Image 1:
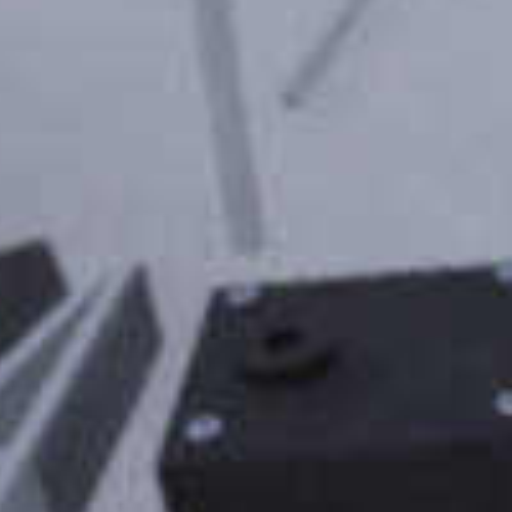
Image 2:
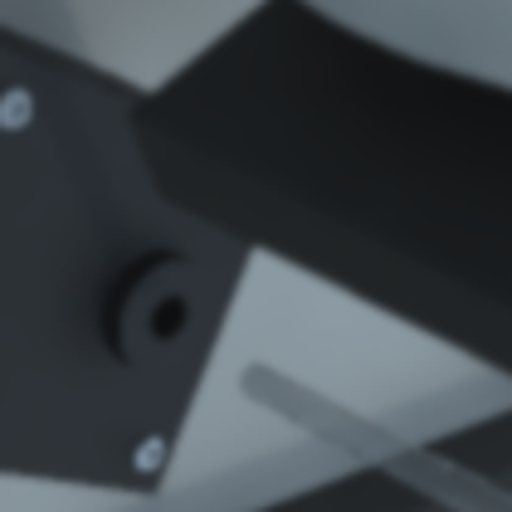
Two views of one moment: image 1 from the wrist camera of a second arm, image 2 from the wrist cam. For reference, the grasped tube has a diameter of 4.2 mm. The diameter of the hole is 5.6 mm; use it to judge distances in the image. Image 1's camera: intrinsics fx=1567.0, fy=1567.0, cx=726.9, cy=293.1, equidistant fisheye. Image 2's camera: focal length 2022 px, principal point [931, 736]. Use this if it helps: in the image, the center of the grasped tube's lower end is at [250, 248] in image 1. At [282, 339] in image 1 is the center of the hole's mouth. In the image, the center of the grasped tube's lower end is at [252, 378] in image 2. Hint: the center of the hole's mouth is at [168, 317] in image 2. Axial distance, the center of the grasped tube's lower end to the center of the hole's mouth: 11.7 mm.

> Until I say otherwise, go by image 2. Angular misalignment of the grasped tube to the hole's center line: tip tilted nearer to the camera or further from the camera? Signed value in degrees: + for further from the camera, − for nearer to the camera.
0.0
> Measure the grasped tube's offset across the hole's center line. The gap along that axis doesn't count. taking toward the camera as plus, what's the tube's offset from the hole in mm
-2.7 mm
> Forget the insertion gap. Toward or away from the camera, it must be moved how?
Toward the camera
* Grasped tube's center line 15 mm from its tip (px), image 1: [230, 134]
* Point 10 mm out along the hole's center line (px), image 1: [269, 267]
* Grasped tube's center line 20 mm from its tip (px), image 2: [387, 451]
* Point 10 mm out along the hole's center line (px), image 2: [234, 352]
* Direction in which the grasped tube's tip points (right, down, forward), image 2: [-0.85, -0.45, 0.29]
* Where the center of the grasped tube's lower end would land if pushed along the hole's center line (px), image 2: [176, 338]
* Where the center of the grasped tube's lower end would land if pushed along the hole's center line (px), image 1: [265, 332]
